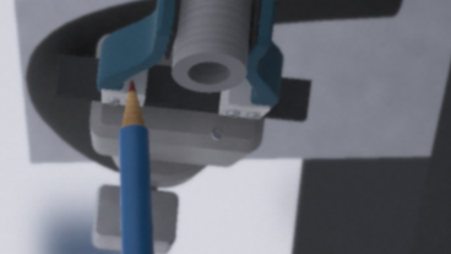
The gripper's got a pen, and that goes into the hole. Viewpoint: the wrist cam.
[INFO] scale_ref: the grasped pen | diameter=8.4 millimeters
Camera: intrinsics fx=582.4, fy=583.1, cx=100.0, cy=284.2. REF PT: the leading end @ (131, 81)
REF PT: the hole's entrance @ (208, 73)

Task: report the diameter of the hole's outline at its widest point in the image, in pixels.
42 px
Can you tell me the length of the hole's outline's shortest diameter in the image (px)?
23 px
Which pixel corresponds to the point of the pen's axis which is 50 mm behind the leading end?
(137, 243)
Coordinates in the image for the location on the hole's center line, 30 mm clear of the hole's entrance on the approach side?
(200, 171)
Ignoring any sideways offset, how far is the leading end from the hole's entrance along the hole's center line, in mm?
6.3 mm
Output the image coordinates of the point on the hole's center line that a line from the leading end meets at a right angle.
(207, 93)
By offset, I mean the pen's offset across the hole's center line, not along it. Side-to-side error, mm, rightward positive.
-21.8 mm
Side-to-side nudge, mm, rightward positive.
21.8 mm
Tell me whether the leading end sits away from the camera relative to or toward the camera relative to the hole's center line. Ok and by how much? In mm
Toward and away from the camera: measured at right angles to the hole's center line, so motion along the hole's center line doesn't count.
toward, 4.3 mm
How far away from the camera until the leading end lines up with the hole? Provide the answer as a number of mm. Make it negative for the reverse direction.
4.3
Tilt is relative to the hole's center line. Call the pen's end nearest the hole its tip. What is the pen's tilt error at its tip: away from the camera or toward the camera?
The tip is off by 8° away from the camera.
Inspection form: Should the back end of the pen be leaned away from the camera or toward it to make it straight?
The back end should be leaned 8° away from the camera.
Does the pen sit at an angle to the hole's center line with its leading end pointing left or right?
left
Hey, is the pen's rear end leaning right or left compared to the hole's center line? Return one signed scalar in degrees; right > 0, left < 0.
7
